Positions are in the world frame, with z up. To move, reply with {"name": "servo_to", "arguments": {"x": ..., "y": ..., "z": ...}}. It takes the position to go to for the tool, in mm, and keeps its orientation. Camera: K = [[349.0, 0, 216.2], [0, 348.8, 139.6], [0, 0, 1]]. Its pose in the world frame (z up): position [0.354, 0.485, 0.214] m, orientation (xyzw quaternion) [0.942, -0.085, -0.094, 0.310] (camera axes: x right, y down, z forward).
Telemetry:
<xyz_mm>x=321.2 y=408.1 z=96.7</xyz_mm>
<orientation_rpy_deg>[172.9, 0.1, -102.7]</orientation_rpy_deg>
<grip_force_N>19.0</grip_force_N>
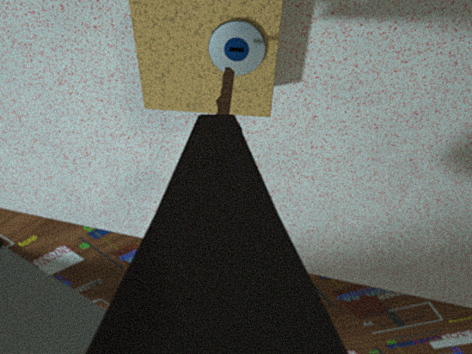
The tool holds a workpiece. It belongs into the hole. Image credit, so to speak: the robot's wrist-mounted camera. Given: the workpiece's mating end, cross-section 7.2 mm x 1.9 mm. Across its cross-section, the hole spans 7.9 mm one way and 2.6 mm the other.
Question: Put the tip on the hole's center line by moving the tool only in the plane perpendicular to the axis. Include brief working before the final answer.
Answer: Now at x=321.2 y=408.1 z=96.7
Move by x=2.4 y=-0.4 z=0.0
x: 321.2 + 2.4 = 323.6
y: 408.1 - 0.4 = 407.7
z: 96.7 + 0.0 = 96.7
So: {"name": "servo_to", "arguments": {"x": 323.6, "y": 407.7, "z": 96.7}}
